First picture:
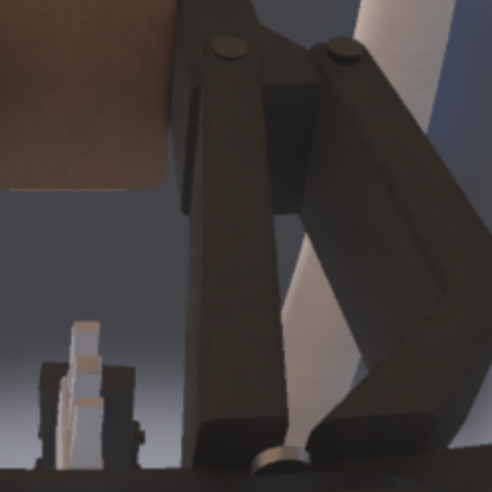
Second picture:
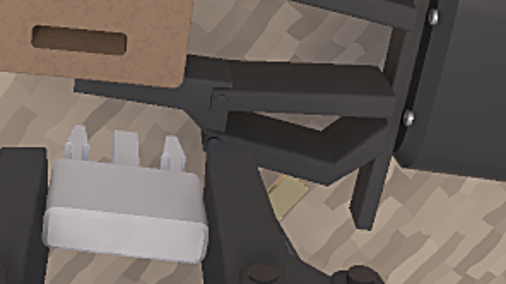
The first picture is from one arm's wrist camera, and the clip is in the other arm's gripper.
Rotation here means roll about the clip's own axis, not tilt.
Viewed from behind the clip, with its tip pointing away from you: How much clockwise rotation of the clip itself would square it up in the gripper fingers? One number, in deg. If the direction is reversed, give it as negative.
-6

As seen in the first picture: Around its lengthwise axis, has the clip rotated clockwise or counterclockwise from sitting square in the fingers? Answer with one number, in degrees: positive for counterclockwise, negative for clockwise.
+6

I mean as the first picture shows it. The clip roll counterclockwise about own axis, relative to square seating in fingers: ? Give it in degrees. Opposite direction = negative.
+6
